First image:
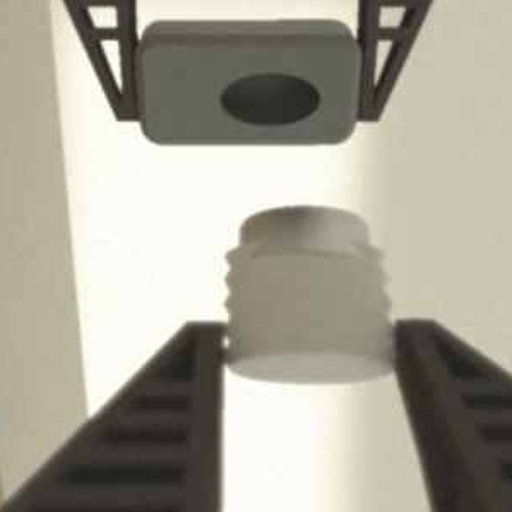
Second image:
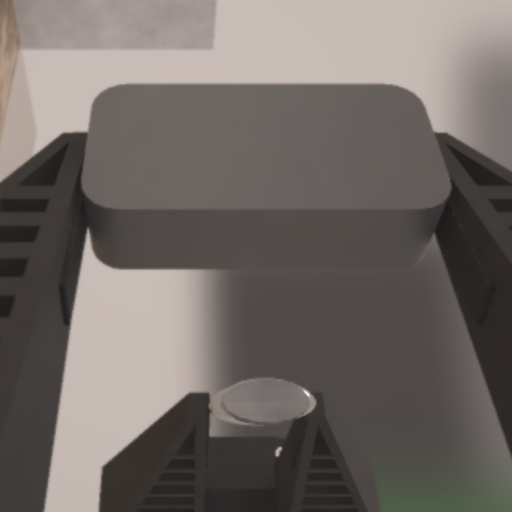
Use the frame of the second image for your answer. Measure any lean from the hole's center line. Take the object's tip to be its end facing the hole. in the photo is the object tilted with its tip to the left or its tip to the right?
right
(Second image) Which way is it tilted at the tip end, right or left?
right
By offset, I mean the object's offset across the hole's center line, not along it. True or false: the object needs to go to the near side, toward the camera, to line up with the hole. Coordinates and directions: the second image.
False
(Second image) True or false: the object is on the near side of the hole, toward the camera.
True
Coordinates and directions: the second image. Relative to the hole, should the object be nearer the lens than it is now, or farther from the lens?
Farther
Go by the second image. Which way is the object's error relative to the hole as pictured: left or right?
Right
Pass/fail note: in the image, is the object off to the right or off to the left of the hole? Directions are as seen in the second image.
Off to the right
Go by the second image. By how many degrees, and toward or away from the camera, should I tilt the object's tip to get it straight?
20 degrees, away from the camera.
